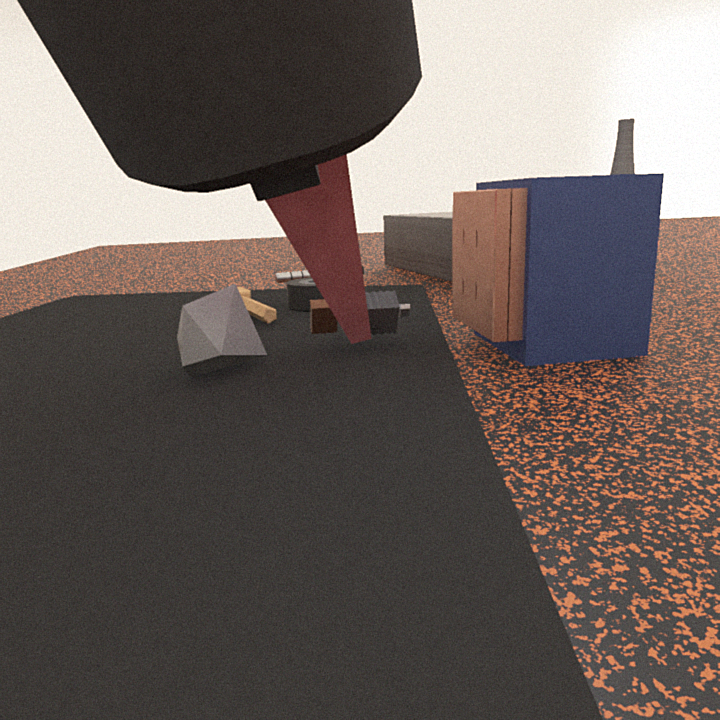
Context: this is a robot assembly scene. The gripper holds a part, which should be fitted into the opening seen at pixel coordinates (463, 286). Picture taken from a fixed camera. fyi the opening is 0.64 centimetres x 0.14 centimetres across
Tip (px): [409, 311]
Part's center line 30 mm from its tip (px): [327, 316]
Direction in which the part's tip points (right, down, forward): [0.99, -0.07, 0.15]
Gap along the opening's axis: 1.81 cm
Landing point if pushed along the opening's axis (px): [457, 307]
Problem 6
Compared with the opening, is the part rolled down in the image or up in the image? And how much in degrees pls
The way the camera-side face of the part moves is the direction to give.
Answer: Hard to tell from this view: somewhere between 26° down and 55° down. I'd look again from closer, or from another side.
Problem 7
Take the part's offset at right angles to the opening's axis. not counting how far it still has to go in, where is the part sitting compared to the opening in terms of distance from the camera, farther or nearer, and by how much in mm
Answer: farther, 8.3 mm
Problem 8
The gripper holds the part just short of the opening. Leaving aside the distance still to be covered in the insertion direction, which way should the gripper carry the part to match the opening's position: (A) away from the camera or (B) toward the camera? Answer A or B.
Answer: B
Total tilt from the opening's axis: 0°
